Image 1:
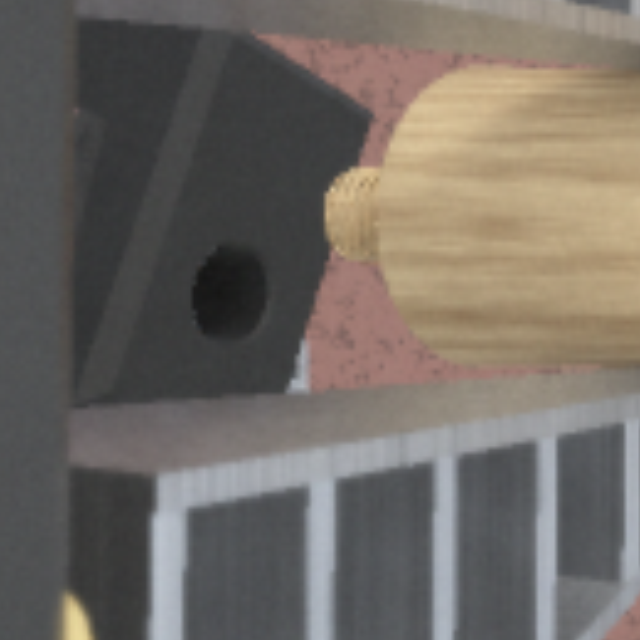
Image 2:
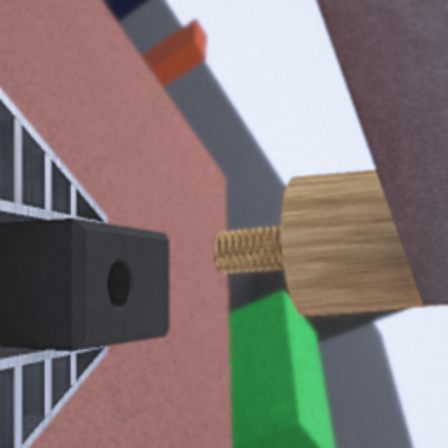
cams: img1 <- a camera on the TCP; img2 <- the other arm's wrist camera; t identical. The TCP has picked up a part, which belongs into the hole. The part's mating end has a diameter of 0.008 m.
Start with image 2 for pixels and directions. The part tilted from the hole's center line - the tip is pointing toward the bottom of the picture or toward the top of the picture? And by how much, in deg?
Down, 3°

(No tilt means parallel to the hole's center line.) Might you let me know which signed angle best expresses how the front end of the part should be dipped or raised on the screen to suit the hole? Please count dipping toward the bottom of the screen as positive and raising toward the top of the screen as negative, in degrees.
-3°

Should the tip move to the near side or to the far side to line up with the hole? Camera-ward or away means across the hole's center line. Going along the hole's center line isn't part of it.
Near side
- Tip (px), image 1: (356, 215)
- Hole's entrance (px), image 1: (234, 295)
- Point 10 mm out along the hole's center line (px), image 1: (315, 302)
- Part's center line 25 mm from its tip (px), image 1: (590, 218)
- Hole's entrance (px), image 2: (120, 284)
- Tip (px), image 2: (220, 252)
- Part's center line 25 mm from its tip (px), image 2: (367, 240)
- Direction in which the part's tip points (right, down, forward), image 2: [-0.86, 0.05, 0.51]
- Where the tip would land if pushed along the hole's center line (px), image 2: (136, 254)
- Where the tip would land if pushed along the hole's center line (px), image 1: (210, 207)
